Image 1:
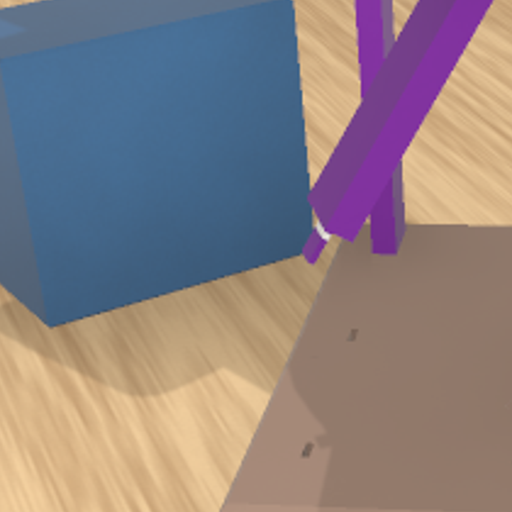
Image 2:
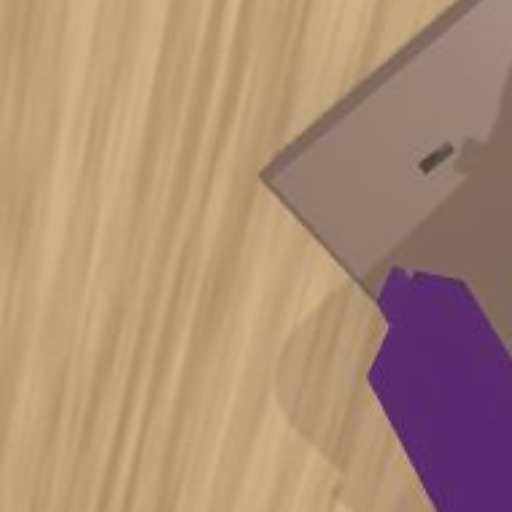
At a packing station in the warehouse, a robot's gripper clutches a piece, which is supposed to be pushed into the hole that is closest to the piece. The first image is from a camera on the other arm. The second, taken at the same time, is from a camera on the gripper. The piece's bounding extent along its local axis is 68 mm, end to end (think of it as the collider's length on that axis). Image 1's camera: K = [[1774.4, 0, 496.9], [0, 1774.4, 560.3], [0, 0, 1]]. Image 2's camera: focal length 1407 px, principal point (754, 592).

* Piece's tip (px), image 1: (307, 258)
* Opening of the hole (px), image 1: (307, 450)
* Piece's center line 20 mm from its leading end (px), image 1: (385, 122)
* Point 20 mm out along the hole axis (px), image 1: (294, 317)
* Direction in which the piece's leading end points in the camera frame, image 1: [-0.52, 0.78, 0.35]
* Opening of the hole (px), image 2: (436, 157)
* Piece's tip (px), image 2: (389, 284)
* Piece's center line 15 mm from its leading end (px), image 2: (458, 406)
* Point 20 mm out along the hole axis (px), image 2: (390, 226)
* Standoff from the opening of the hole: 28.3 mm
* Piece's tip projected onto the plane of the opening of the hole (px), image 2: (454, 178)
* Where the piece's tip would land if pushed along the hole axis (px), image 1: (325, 450)
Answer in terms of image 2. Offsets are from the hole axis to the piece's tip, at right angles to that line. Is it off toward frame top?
No
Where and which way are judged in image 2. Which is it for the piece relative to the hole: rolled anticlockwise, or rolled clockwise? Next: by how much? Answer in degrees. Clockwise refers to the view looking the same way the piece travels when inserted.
25° anticlockwise
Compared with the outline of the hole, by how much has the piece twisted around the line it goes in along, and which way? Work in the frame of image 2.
Anticlockwise, 25°.
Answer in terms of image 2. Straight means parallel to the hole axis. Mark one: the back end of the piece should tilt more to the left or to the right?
left
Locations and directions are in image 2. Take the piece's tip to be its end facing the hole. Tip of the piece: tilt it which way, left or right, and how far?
28° to the right
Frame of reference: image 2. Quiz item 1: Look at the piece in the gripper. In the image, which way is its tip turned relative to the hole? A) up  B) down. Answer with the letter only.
A
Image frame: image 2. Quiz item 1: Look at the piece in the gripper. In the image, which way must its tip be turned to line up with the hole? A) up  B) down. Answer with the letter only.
B
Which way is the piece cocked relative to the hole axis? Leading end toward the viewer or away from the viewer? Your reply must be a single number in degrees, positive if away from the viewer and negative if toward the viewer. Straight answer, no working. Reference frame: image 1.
-5
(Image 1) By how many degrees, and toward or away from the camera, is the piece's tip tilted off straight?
5 degrees, toward the camera.
